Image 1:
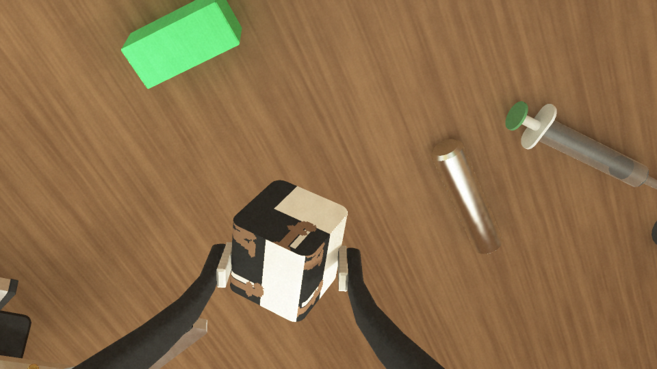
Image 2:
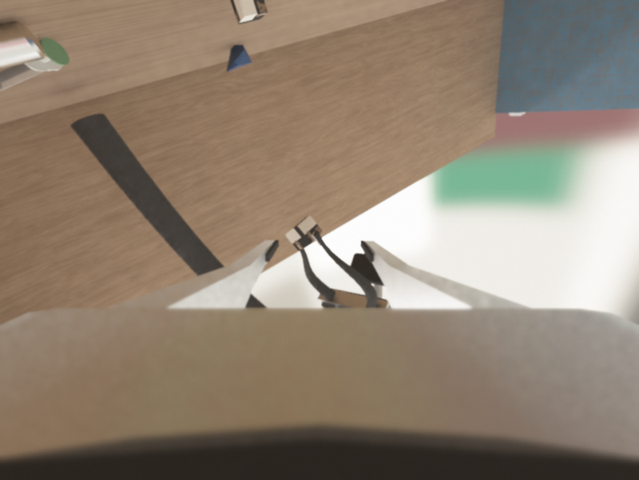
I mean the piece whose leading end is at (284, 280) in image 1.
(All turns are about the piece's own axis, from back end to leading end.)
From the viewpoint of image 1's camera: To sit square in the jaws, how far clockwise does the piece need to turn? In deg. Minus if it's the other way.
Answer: -27.4

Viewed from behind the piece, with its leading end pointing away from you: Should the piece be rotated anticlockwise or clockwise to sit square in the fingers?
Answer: anticlockwise

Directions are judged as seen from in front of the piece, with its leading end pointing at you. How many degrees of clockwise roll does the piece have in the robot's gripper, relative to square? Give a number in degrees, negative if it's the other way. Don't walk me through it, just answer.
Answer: -27.4

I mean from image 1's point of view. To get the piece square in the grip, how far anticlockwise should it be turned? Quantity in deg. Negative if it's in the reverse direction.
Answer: 27.4

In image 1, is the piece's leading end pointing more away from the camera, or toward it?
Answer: away
